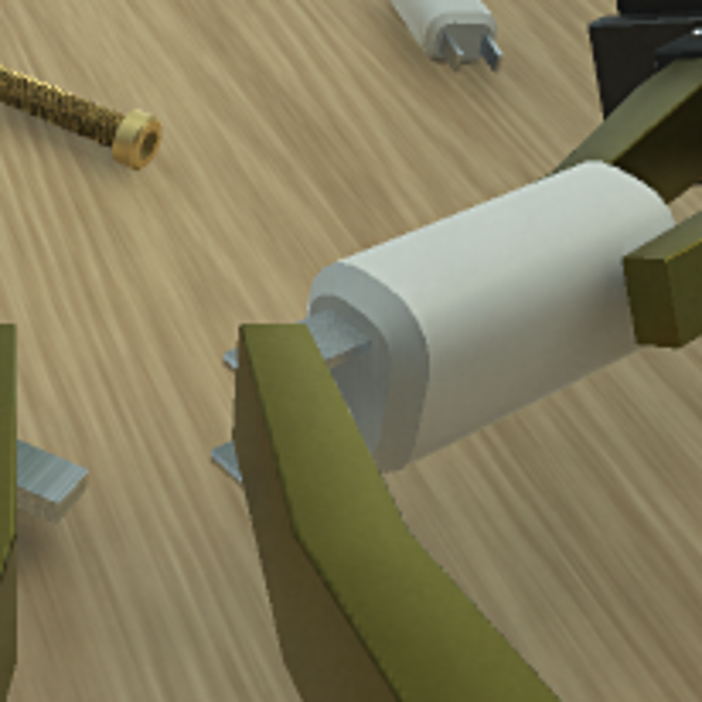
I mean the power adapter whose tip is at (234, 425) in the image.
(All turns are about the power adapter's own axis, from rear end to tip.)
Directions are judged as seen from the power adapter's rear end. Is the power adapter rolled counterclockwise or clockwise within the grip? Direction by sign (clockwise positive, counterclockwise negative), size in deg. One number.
-25
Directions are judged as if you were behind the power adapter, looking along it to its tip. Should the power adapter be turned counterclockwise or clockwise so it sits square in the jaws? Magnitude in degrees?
25 degrees clockwise
